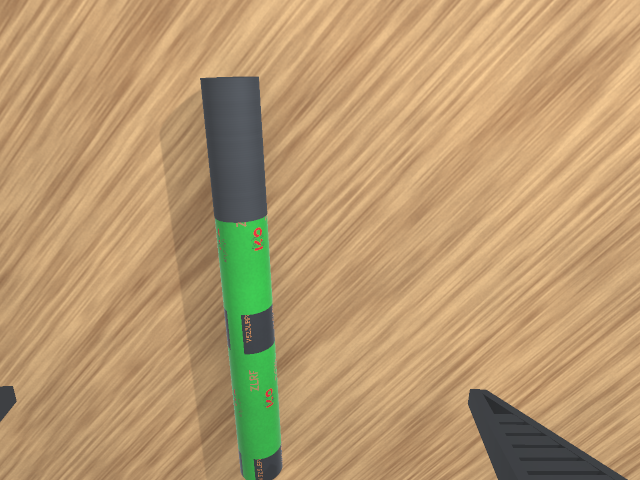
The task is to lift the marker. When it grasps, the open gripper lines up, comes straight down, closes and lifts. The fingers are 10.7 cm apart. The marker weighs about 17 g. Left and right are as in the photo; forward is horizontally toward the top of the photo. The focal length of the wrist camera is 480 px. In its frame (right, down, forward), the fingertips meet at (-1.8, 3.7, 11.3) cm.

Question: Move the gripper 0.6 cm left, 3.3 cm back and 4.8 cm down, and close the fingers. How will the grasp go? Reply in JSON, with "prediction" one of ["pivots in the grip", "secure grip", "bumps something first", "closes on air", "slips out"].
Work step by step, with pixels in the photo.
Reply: Open fingertips: (98, 382) and (400, 384)
Their height above the table: 0.7 cm
Way in: clear.
The fingers overlap it by 0.9 cm from their tips.
Width at the pads: 1.5 cm
Once gripped, the pads press on it head-on.
Weight: about 17 g
Center of mass: (248, 300), 3.3 cm horizontally from the middle of where it's gripped
The pads can hold that.
Answer: {"prediction": "secure grip"}
